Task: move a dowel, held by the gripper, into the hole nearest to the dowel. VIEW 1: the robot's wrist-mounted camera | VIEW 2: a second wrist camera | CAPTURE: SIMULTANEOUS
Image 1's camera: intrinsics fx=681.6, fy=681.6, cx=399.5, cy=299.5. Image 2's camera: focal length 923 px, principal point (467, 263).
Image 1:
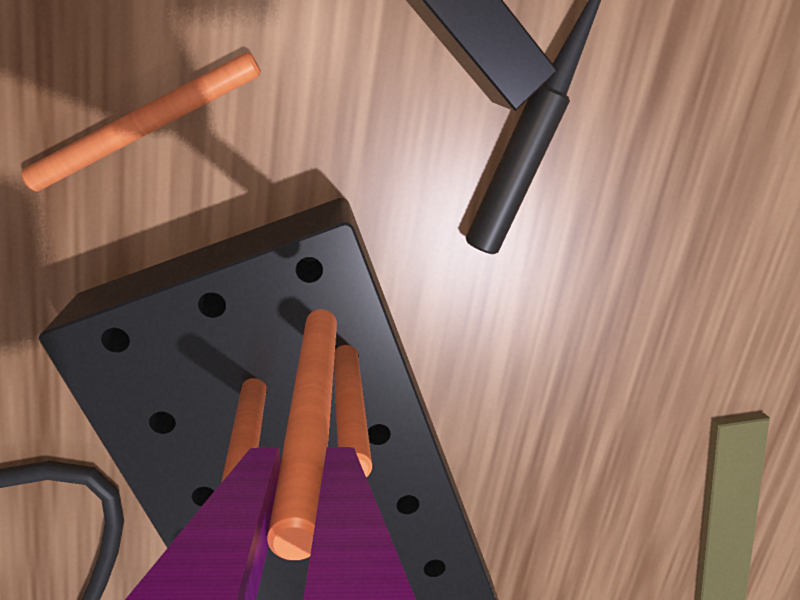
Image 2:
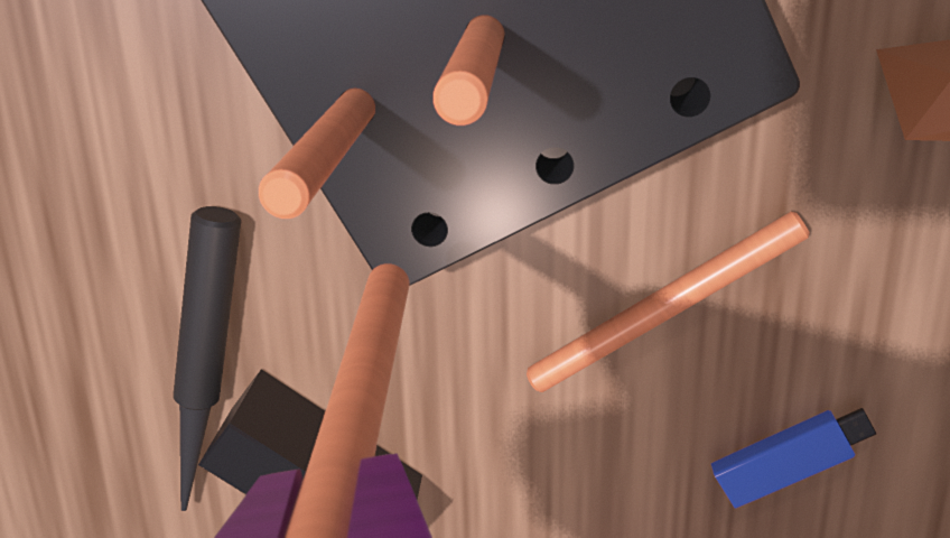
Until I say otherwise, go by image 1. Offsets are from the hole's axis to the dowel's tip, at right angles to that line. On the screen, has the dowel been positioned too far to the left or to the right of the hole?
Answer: It has been positioned too far to the right.
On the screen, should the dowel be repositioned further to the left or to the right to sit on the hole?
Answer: It should be repositioned further to the left.
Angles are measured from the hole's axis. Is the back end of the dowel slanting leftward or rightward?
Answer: It slants leftward.
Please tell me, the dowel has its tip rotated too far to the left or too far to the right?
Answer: Too far to the right.
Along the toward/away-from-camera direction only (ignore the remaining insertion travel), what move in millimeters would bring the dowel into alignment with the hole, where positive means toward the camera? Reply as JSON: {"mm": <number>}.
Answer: {"mm": 2.3}
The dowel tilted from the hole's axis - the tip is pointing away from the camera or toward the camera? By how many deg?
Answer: 0.4° toward
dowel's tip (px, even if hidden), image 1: (321, 321)
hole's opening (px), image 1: (309, 269)
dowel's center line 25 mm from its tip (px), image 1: (315, 371)
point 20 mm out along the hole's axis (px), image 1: (308, 295)
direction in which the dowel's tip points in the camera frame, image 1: [-0.06, -0.37, 0.93]
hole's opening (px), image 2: (429, 229)
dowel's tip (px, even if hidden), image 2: (389, 281)
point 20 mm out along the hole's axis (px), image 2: (417, 267)
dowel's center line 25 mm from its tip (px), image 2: (372, 346)
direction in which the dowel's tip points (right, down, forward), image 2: [0.02, -0.37, 0.93]
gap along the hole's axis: 31.0 mm
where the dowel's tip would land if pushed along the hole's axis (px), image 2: (412, 220)
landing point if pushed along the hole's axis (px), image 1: (320, 277)
